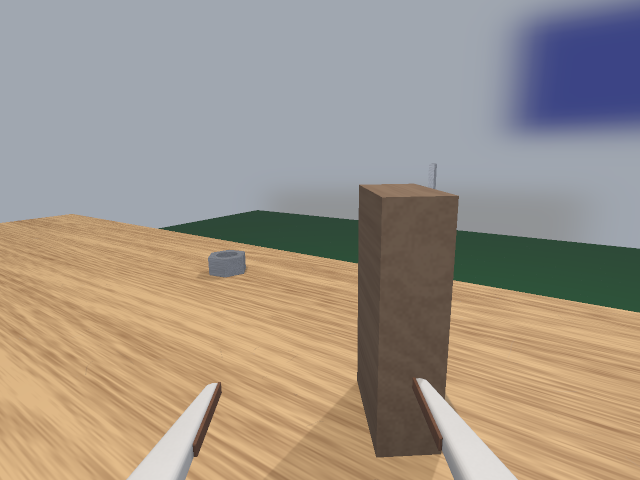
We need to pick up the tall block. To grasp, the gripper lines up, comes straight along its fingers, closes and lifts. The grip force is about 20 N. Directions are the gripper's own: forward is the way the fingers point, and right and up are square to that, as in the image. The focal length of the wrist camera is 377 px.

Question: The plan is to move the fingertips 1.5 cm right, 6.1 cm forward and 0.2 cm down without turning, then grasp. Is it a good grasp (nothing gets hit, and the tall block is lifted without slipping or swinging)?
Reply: No.

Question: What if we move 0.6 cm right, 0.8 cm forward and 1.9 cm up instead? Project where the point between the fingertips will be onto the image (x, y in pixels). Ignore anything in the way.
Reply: (335, 320)

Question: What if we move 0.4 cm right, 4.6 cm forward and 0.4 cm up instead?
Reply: (324, 314)

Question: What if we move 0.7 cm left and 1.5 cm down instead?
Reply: (297, 425)

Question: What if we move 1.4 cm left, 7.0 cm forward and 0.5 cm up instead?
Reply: (288, 293)
